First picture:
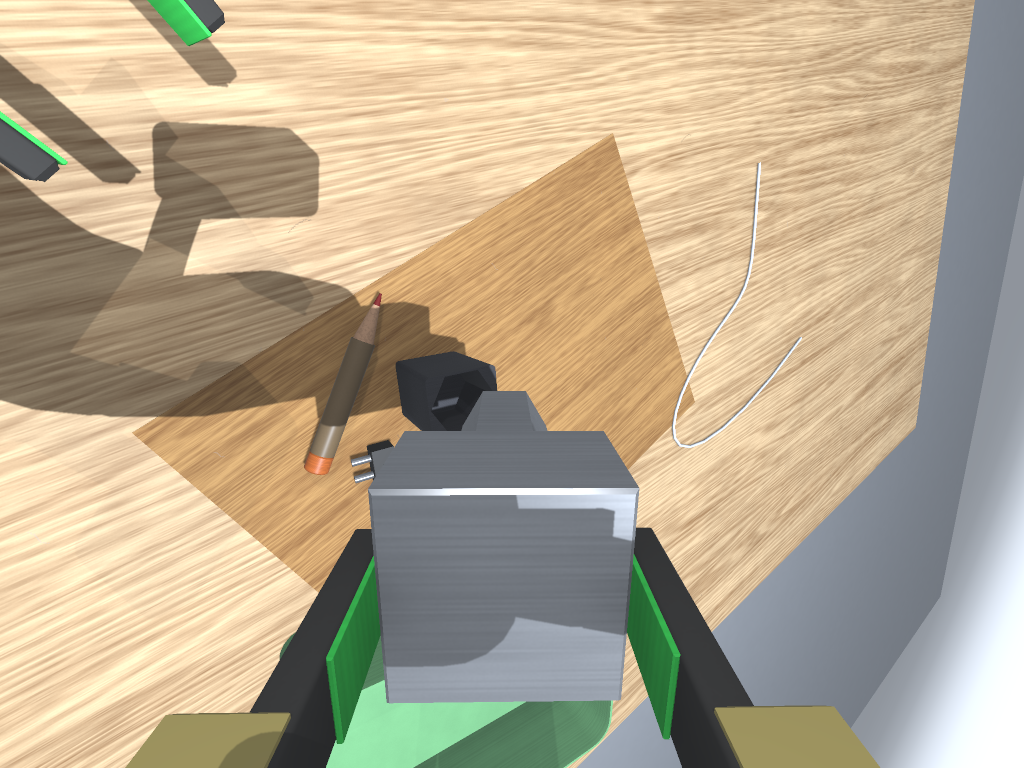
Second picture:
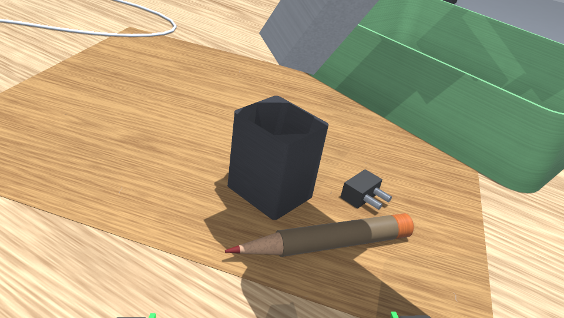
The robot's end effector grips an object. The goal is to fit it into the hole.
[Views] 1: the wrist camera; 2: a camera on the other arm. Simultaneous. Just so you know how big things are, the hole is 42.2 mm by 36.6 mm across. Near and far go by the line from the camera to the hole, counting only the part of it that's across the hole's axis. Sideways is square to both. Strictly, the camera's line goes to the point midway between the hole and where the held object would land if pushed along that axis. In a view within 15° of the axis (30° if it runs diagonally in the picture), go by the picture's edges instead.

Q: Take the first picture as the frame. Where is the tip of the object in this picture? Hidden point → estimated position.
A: (504, 425)

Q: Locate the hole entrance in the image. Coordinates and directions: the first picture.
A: (464, 403)

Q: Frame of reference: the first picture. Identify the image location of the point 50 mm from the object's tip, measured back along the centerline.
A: (504, 470)

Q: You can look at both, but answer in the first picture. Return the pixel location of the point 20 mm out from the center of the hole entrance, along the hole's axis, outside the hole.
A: (480, 412)

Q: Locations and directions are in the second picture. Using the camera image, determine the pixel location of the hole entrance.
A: (281, 117)

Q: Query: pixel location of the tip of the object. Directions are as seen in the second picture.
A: (293, 43)

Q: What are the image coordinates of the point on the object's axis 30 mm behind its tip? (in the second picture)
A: (323, 4)

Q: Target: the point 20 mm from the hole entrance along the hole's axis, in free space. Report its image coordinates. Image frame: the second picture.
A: (286, 87)

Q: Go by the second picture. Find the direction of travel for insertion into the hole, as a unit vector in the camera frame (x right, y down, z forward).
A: [-0.14, 0.82, 0.56]

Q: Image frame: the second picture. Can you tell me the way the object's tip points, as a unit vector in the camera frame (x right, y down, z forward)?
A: [-0.47, 0.46, 0.76]

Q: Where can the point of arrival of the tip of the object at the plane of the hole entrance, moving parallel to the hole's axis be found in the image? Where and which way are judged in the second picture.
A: (281, 117)

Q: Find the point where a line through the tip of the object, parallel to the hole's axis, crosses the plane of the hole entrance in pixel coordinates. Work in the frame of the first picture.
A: (464, 402)

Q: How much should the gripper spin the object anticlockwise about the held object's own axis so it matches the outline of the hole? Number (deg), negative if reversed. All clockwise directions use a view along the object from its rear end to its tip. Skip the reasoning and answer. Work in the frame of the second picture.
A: 5

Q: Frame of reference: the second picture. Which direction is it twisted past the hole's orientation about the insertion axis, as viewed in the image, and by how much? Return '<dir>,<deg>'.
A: clockwise,5

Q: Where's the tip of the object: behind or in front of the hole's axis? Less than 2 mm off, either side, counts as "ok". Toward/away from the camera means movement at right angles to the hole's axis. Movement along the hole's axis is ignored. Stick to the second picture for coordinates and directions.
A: ok

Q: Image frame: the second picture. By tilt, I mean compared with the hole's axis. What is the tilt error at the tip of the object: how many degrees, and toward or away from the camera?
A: 21° away from the camera

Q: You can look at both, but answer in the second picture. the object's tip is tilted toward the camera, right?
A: no
